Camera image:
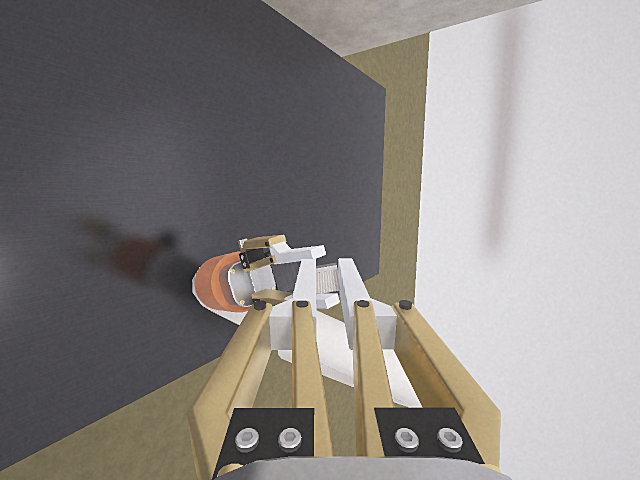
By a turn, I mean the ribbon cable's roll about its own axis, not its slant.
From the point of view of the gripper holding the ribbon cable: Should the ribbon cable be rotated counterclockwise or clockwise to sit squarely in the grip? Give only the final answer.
Clockwise

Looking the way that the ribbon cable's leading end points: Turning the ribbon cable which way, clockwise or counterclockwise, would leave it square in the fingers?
Clockwise

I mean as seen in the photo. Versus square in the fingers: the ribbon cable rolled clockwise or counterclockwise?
Counterclockwise

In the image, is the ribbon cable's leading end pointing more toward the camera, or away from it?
Away
